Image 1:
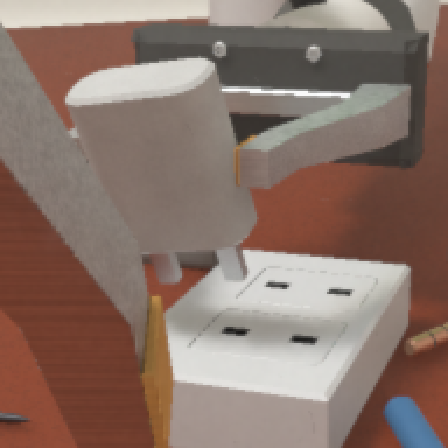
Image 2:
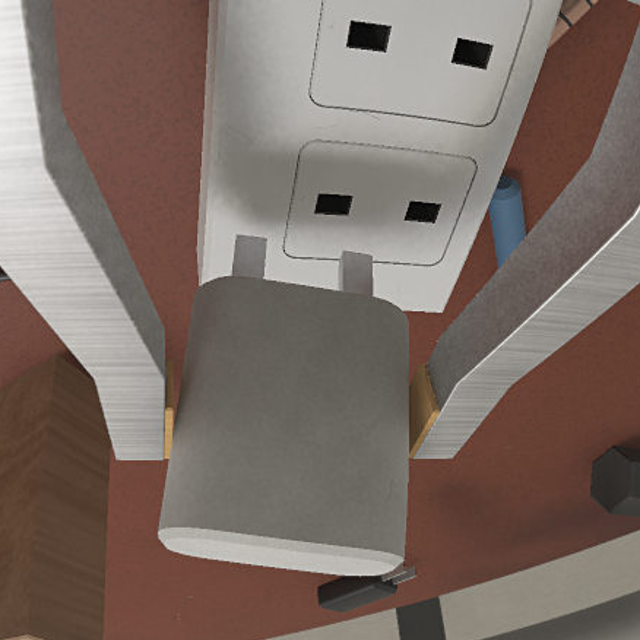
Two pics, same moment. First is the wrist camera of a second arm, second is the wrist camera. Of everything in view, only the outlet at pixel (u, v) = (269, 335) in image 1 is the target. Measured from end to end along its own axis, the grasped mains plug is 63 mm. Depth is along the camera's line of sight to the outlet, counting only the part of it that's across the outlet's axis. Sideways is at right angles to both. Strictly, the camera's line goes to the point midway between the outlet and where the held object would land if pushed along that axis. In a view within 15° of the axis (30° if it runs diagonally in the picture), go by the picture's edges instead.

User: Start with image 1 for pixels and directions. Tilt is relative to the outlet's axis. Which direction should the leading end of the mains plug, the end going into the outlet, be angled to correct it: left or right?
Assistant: left
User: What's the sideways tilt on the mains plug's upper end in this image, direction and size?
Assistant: Left, 13°
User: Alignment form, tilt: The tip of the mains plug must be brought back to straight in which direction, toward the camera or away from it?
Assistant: The tip must be brought back 10° toward the camera.
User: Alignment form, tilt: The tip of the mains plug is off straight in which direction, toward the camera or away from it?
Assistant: The tip is off straight by 10° away from the camera.
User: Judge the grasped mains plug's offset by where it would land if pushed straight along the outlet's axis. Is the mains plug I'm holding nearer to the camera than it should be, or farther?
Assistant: It's farther than it should be.
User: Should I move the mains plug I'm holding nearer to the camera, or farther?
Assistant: I should move it nearer.
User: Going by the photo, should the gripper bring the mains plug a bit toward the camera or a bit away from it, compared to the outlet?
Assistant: A bit toward the camera, 7.2 mm.
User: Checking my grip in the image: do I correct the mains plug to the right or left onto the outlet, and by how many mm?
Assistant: Right, 19.2 mm
